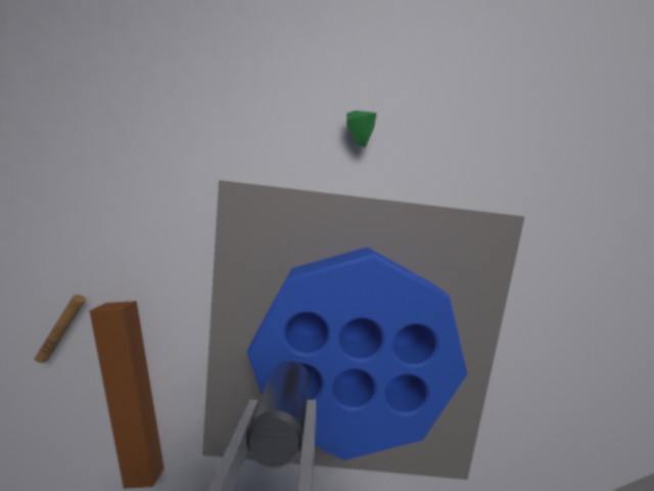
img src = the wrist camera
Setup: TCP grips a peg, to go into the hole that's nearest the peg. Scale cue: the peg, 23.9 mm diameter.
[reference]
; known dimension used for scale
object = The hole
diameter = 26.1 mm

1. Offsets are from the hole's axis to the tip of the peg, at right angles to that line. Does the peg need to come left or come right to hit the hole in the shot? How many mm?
Right, 6.9 mm
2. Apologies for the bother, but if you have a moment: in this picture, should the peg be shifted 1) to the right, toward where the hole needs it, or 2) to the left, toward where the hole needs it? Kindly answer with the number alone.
1
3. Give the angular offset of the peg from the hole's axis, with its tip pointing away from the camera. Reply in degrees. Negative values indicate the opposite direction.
8.2
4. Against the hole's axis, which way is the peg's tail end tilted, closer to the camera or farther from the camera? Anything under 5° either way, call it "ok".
closer
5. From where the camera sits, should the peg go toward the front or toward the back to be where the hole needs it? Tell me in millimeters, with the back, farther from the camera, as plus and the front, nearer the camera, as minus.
+6.5 mm
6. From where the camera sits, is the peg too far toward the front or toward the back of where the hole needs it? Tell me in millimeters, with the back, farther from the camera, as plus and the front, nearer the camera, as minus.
-6.5 mm
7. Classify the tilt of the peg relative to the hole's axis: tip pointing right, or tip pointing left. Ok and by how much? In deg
right, 1.5°
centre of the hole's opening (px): (300, 384)
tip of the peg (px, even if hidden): (290, 379)
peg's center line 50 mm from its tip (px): (276, 434)
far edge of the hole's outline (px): (297, 403)
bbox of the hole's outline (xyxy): [279, 365, 322, 403]
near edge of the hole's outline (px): (304, 365)
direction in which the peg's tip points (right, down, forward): [-0.01, -0.01, 1.00]
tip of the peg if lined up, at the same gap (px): (300, 390)
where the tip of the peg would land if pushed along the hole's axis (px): (291, 373)
